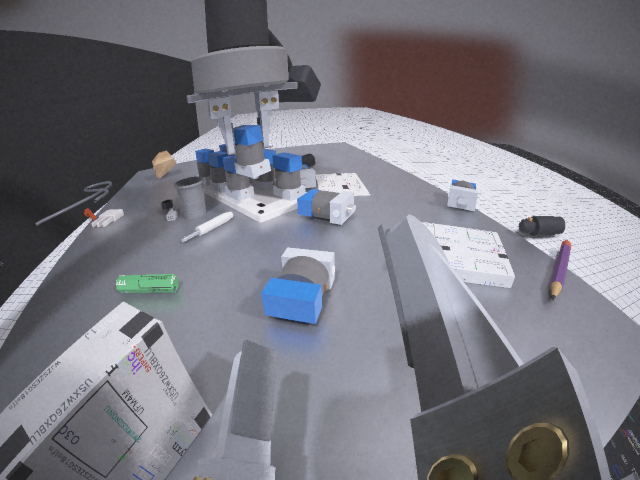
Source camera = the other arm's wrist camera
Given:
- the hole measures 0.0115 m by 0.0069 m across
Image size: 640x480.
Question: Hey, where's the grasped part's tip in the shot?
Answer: [254, 177]
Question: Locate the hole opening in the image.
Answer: [261, 205]
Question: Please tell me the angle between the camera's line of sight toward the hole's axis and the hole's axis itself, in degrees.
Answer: 69°
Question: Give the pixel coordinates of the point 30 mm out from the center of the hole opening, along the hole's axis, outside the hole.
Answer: [257, 175]
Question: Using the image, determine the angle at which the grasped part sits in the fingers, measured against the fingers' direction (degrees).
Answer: 5°
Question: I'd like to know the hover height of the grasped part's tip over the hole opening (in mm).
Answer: 30 mm
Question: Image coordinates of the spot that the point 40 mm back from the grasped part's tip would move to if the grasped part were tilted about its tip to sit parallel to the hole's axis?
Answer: [250, 134]
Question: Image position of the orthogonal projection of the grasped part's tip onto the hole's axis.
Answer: [257, 175]
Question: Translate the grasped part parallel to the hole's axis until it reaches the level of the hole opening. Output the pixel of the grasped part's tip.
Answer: [258, 207]
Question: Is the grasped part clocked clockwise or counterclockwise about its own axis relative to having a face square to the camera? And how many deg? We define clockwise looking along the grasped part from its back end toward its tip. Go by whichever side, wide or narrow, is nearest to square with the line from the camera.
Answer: Can't tell exactly from this view: probably between 21° counterclockwise and 61° counterclockwise. A closer look or another angle would help.
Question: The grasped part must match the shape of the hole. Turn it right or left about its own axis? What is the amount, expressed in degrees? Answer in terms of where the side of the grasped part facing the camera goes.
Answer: Can't tell exactly from this view: probably between 18° left and 22° right. A closer look or another angle would help.
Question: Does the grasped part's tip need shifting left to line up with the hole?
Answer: No
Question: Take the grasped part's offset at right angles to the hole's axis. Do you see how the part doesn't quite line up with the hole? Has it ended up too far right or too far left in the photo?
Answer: It's ended up too far left.
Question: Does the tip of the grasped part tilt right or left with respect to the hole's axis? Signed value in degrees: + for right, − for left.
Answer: 5
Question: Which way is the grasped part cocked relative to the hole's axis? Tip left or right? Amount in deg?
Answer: Right, 5°
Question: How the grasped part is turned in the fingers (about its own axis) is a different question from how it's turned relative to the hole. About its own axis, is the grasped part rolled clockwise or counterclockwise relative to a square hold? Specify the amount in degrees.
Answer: Hard to tell from this view: probably between 3° clockwise and 37° counterclockwise. I'd look again from closer, or from another side.
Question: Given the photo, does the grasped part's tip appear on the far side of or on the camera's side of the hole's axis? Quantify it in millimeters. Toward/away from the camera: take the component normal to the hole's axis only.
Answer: Unclear from this view: somewhere between 13 mm to the camera's side and 2 mm to the camera's side. A closer look or another angle would help.
